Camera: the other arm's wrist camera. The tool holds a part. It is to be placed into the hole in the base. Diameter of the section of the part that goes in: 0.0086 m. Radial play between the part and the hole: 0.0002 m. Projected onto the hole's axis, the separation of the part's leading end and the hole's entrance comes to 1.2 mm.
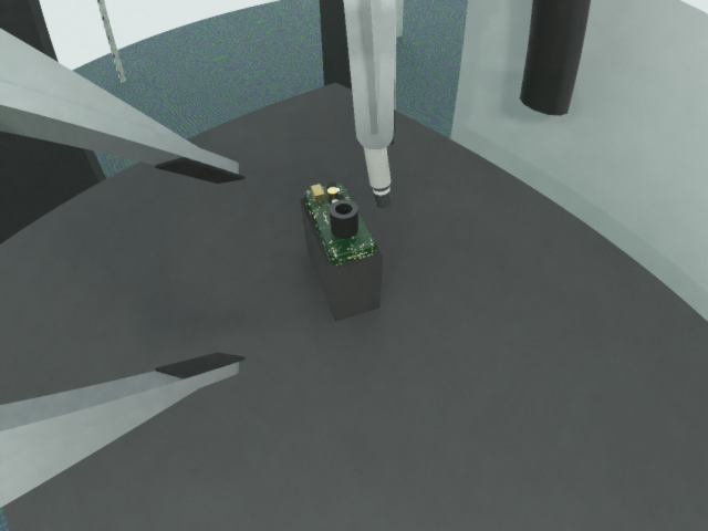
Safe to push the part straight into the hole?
No. Swing the part's tail end 9° right, pivoting on its tip. Move the part 0.021 m left and 0.003 m to the near side. Then guide it straight in.
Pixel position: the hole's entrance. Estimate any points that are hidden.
[343, 208]
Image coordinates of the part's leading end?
[383, 203]
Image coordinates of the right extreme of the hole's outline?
[352, 208]
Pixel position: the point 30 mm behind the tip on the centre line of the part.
[376, 155]
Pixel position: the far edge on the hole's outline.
[344, 203]
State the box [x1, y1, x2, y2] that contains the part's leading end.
[375, 198, 391, 208]
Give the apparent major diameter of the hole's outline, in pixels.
17 px
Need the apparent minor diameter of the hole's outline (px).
11 px
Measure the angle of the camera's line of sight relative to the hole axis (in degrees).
49°
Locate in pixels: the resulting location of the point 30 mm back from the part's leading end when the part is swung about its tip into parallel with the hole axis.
[385, 155]
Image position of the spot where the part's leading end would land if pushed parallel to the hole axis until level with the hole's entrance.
[383, 205]
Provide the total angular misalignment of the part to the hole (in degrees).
9°
